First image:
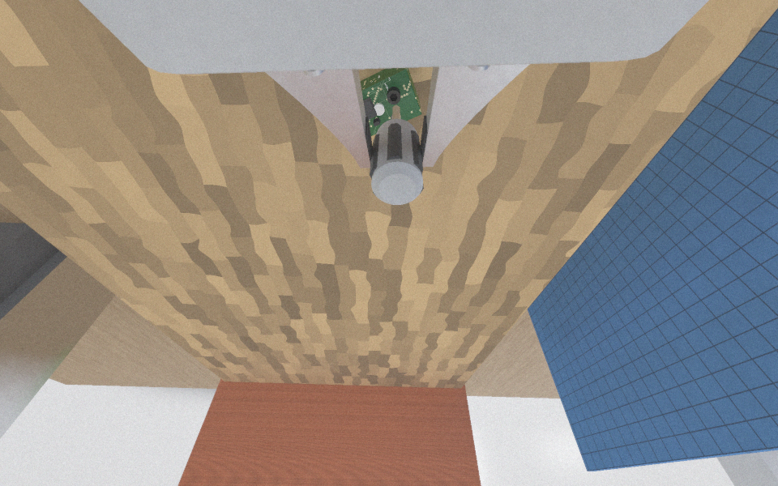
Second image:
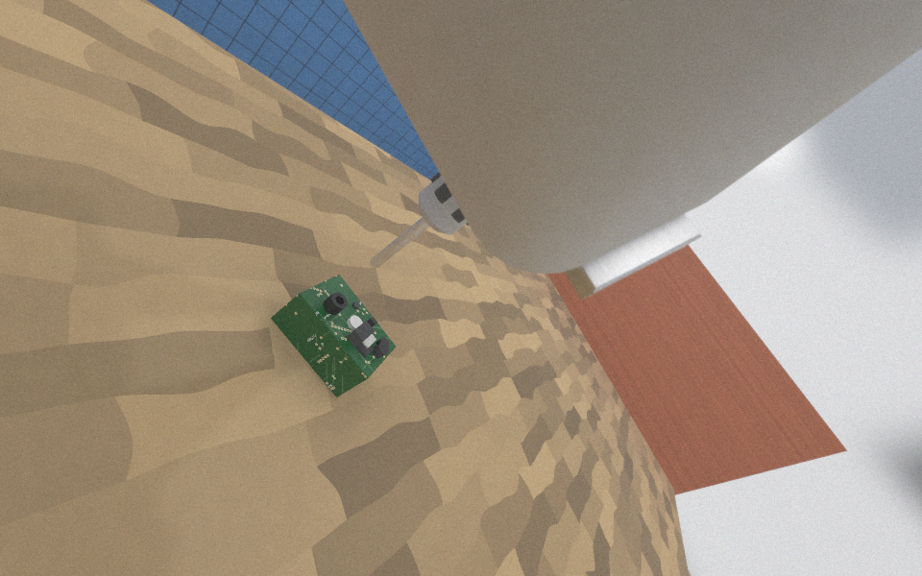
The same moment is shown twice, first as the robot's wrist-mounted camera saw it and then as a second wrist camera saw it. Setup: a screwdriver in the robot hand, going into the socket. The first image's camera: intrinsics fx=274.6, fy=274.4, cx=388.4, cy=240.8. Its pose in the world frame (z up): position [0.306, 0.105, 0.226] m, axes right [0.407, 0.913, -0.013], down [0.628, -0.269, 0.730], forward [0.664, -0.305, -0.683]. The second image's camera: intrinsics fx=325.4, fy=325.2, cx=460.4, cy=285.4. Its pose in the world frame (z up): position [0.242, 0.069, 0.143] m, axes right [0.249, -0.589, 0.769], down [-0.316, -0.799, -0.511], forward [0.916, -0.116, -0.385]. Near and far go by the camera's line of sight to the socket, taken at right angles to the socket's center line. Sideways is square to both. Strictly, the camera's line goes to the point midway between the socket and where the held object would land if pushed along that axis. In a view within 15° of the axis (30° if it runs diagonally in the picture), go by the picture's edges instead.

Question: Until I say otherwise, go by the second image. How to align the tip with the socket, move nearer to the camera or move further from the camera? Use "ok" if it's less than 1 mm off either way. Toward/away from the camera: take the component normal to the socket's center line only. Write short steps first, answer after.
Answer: The second image: tip at (373, 264), socket at (339, 300)
The first image: tip at (396, 108), socket at (393, 97)
Let g be the gap along the axis, d the offset away from the second image's camera, and s the offset downward in the second image
s ≈ -3.2 mm
In the second image it looks 20.1 mm out along the axis: 0.76 g + 0.65 d + 0.01 s = 20.1
In the first image it looks 5.7 mm out along the axis: 0.33 g + 0.83 d + 0.46 s = 5.7
Solving: g = 28.9 mm, d = -2.9 mm
=> further
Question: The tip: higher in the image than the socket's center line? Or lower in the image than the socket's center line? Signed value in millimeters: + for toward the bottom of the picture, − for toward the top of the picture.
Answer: -3.2
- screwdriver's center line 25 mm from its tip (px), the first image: (396, 128)
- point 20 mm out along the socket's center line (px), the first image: (393, 109)
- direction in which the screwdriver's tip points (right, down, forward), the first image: [0.01, -0.73, 0.68]
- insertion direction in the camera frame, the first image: [0.01, -0.73, 0.68]
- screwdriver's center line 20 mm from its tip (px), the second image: (406, 237)
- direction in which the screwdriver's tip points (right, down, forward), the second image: [-0.77, 0.51, 0.39]
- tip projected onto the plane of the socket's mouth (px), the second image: (331, 297)
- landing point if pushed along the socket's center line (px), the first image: (395, 90)
